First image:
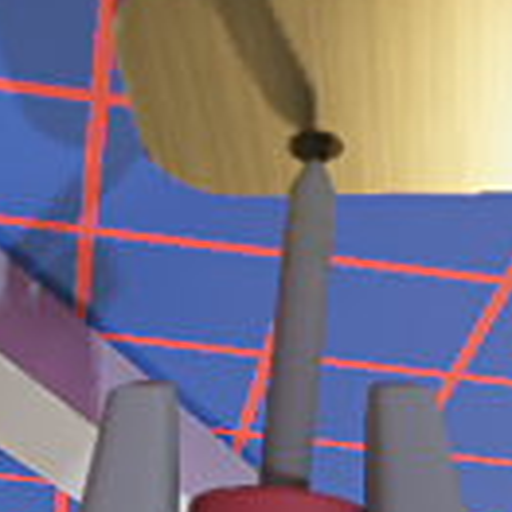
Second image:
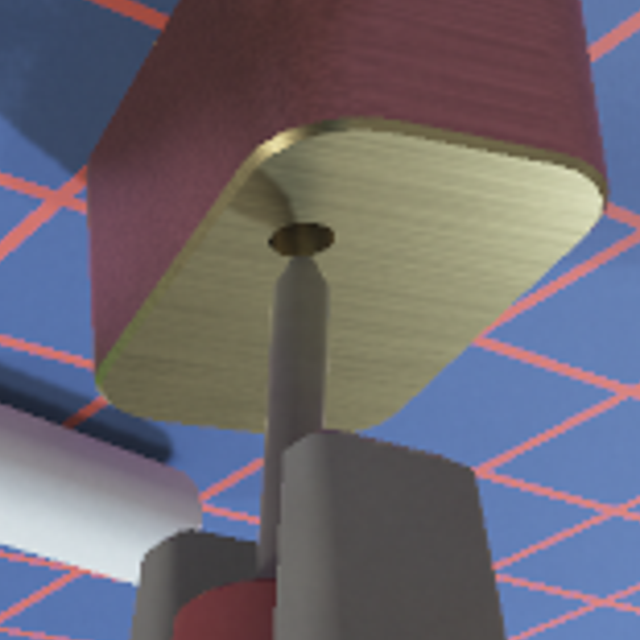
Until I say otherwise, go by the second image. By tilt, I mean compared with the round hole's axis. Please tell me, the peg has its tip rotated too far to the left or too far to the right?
Too far to the right.

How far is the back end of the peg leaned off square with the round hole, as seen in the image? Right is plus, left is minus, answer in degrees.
-6°

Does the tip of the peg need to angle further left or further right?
Further left

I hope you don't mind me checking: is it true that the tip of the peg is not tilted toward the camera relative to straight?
Yes
